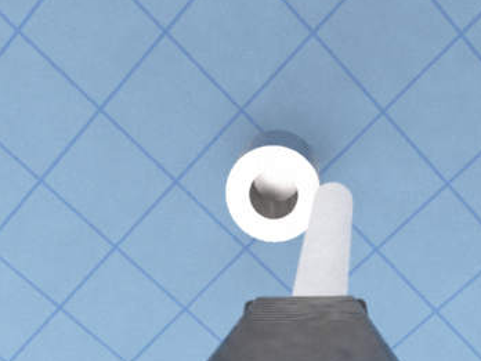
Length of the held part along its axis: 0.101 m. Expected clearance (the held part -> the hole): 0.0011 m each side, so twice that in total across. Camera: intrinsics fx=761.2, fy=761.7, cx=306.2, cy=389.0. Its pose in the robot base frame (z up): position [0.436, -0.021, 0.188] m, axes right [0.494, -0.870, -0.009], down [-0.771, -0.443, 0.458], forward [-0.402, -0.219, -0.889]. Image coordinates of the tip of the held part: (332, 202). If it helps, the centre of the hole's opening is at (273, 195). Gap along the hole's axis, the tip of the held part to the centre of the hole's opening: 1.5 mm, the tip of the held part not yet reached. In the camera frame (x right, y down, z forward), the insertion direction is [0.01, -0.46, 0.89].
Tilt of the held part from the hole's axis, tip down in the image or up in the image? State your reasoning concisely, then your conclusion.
Tip at (332, 202)
30 mm back along its center line: (325, 254)
If it were straight, that would be at (336, 242)
The difference has a component of 11.9 px down in the image
At about 5.39 px/mm, that's 11.9 / 5.39 = 2.2 mm
Its back end leans asin(2.2 / 30) = 4° that way, so its tip points up in the image
Answer: Up
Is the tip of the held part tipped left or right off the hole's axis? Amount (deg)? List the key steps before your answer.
Tip at (332, 202)
30 mm back along its center line: (325, 254)
If it were straight, that would be at (336, 242)
The difference has a component of 10.5 px left
At about 5.53 px/mm, that's 10.5 / 5.53 = 1.9 mm
Its back end leans asin(1.9 / 30) = 4° that way, so its tip points right
Answer: Right, 4°
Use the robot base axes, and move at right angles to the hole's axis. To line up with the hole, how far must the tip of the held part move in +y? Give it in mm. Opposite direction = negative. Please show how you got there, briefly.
Move right ≈ -12.8 mm, along [0.49, -0.87, 0.00]
Move down in the image ≈ -1.2 mm, along [-0.87, -0.49, 0.00]
y: -12.8 × -0.87 + -1.2 × -0.49 = 11.7 mm
Answer: 11.7
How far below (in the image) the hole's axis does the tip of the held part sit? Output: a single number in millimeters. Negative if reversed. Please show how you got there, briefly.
Tip at (332, 202), hole at (273, 195)
Gap along the axis ≈ 1.5 mm
Pushed straight in, it lands at (332, 200)
Its miss has a component of 5.7 px down in the image
Scale that way ≈ 4.64 px/mm
Offset = 5.7 / 4.64 = 1.2 mm
Answer: 1.2
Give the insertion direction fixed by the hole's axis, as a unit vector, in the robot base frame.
[0.00, 0.00, -1.00]
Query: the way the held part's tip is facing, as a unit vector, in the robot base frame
[0.09, -0.02, -1.00]
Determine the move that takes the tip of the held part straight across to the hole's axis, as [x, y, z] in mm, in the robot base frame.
[-5.2, 11.7, 0.0]
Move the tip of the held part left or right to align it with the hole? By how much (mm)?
Left, 12.8 mm
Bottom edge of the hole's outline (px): (274, 220)
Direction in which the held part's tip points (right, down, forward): [0.07, -0.52, 0.85]
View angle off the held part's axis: 18°
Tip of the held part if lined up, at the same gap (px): (273, 196)
